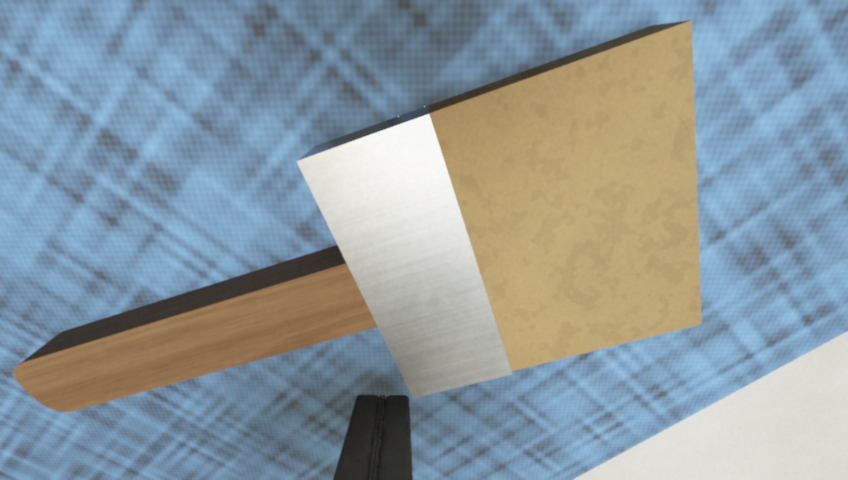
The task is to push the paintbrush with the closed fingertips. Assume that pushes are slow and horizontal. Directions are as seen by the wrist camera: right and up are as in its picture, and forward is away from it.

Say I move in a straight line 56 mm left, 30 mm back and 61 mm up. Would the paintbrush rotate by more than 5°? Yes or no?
Yes

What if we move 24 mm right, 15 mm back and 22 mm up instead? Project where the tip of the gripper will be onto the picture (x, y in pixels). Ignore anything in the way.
(475, 359)

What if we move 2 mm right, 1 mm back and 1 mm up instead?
(389, 419)

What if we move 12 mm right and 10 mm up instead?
(427, 388)
